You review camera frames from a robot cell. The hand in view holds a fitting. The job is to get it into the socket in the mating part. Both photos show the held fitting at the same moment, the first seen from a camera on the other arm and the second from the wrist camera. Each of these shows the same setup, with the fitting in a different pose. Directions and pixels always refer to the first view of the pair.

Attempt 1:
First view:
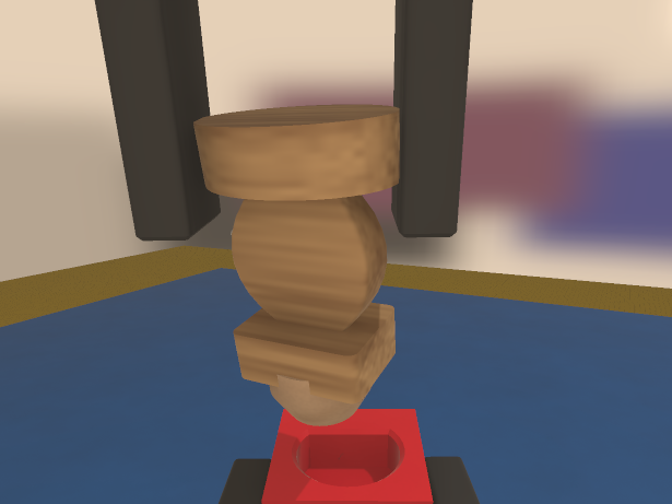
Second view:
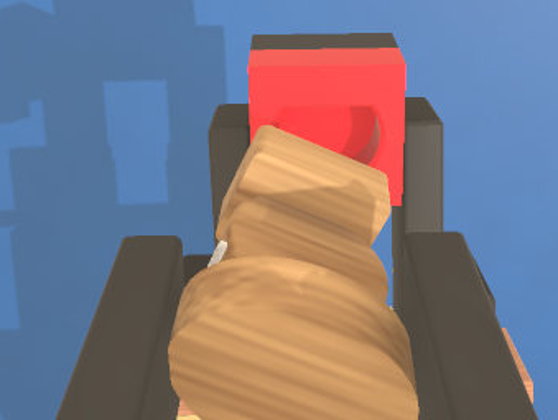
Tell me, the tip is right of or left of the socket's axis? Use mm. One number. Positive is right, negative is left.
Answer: -5
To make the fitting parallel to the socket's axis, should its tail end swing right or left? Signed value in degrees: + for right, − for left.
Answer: 3
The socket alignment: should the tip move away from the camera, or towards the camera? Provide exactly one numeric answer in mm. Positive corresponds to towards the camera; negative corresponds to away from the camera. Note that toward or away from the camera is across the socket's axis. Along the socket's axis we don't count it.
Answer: 0
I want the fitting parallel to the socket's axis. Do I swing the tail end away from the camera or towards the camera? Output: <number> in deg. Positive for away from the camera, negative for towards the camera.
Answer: 5
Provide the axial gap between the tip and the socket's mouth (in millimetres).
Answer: 12

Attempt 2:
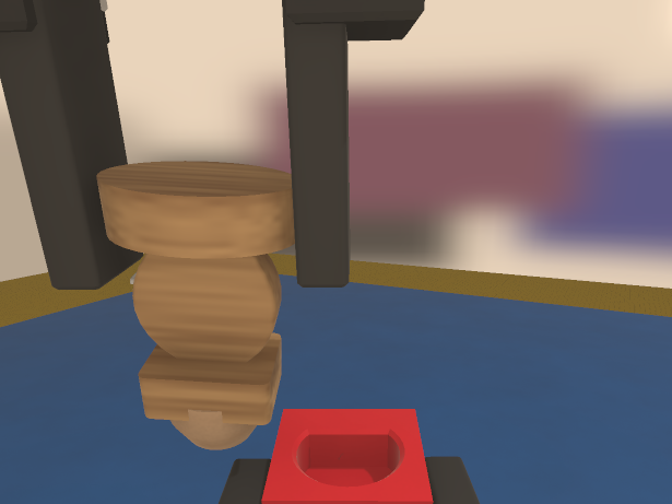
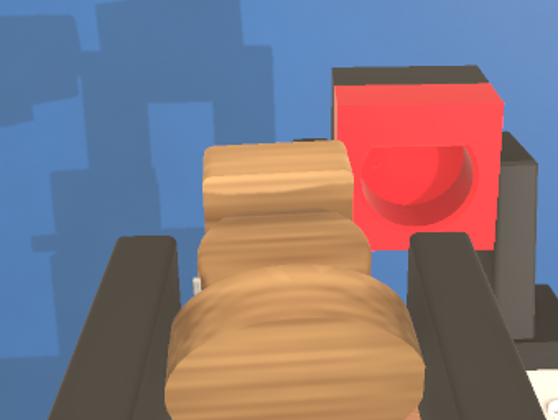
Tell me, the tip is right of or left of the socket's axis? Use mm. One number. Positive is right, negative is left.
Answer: -28
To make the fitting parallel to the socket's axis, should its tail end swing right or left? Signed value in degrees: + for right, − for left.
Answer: -3
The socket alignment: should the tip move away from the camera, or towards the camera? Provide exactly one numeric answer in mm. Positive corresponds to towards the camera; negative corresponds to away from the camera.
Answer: 10
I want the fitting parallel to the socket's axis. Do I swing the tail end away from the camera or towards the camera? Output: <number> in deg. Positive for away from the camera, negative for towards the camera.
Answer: 7
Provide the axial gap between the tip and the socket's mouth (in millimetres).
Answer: 2

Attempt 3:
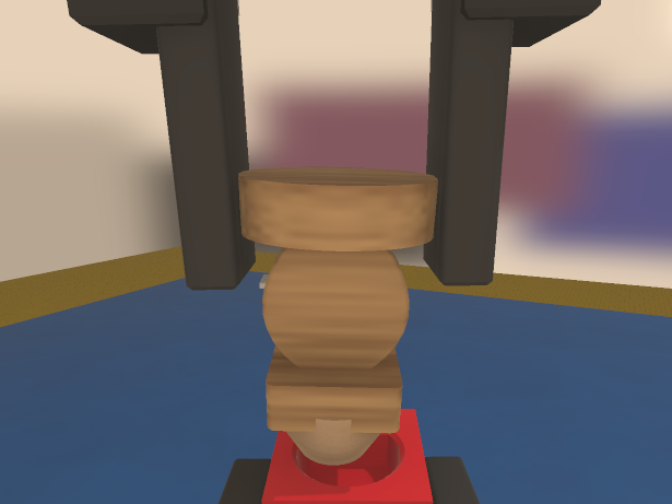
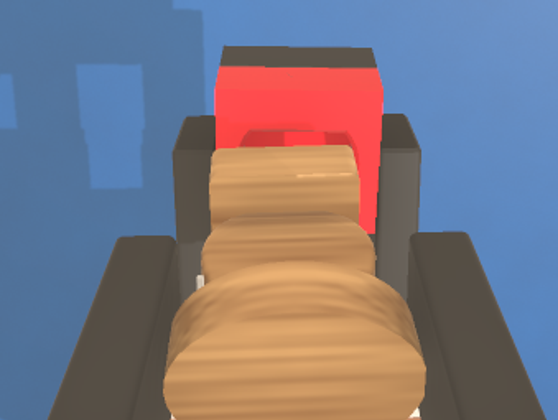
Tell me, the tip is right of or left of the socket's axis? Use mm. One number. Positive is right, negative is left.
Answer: -3
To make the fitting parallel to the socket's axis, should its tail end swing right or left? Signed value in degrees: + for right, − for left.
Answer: -2
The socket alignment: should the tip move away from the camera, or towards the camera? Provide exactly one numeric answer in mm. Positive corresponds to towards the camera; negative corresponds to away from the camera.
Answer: 0
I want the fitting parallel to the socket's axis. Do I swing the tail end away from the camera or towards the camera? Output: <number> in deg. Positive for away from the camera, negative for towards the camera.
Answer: 0
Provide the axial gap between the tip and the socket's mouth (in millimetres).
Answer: 1
